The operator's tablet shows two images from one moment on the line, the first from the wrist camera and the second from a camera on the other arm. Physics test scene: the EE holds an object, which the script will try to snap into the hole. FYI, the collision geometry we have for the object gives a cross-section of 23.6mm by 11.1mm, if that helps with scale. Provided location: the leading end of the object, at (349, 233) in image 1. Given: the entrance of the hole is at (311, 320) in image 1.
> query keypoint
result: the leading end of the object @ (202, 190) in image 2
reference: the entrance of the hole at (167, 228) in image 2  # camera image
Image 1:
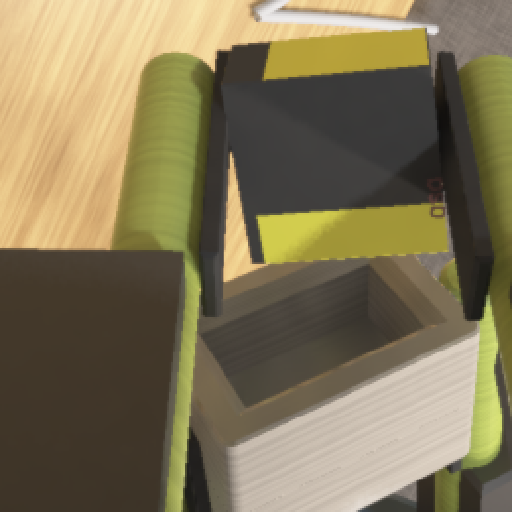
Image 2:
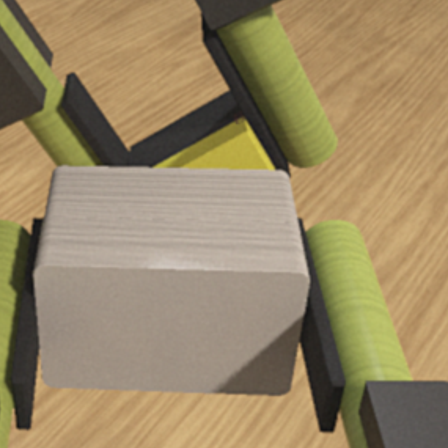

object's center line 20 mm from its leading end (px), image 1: (330, 88)
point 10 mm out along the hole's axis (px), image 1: (309, 262)
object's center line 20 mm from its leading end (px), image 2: (196, 147)
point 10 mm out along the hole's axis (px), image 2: (167, 192)
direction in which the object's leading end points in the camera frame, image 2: [-0.06, 0.44, -0.90]
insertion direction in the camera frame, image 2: [-0.07, 0.60, -0.79]
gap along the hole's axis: 11.6 mm
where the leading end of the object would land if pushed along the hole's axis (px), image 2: (204, 232)
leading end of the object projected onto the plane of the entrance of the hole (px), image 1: (349, 300)
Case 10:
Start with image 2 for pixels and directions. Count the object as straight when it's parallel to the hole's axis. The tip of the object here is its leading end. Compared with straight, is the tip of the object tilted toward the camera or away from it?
The tip is tilted 11° toward the camera.
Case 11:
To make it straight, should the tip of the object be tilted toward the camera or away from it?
The tip should be tilted 11° away from the camera.
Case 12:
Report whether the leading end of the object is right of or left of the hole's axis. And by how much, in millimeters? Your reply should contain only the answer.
right, 6.0 mm
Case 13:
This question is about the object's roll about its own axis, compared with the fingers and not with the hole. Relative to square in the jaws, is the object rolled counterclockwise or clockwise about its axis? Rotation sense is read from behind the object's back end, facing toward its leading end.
clockwise
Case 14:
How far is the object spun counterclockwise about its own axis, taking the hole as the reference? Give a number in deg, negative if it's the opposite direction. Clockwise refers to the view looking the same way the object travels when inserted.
-32
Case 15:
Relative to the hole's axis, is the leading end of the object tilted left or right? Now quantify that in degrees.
right, 1°
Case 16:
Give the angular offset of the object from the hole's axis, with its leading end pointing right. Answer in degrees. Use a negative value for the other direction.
+1
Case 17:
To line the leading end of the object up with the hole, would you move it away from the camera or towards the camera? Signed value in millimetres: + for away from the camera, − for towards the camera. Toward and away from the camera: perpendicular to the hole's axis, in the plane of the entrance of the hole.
-0.9
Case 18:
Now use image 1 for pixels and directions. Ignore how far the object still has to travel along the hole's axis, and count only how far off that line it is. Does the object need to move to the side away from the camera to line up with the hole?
No
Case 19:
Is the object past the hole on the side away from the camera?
Yes
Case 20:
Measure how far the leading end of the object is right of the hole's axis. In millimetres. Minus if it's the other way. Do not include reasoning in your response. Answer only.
+4.9
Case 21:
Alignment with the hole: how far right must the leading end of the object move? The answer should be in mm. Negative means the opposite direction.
-4.9
